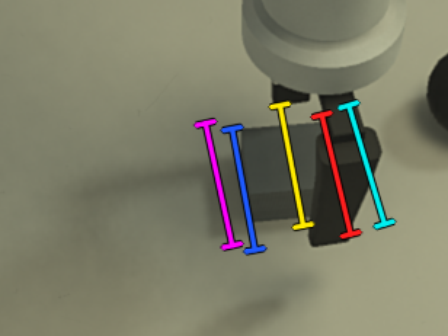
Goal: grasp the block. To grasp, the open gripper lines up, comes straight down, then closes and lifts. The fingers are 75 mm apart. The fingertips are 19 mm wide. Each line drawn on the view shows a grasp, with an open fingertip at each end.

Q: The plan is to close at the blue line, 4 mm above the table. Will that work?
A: Yes.
